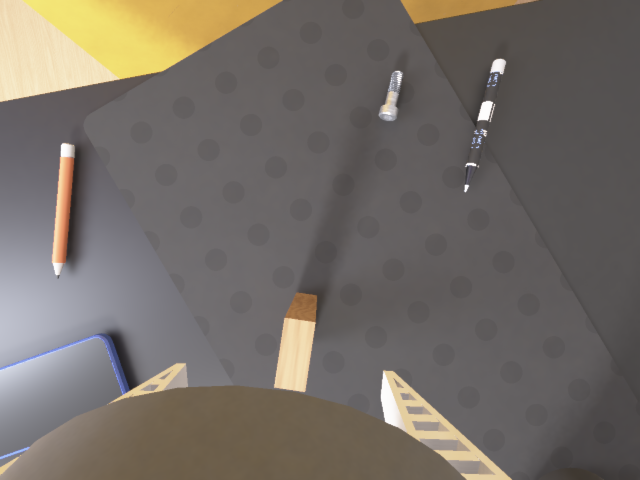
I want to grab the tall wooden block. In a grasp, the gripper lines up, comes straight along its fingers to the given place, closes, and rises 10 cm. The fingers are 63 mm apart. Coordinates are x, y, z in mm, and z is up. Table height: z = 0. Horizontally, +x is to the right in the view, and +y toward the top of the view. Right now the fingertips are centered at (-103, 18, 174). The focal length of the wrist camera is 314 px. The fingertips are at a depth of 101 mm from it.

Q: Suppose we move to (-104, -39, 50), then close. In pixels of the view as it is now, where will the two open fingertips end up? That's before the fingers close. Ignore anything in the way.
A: (258, 382) and (346, 385)

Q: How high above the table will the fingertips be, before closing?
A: 50 mm

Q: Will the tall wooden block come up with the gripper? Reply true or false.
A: false

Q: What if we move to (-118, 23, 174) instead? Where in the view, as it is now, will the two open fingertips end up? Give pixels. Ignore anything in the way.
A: (141, 360) and (336, 366)

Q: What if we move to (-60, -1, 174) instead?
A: (320, 434) and (515, 441)

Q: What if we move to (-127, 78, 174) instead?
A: (111, 189) and (306, 195)
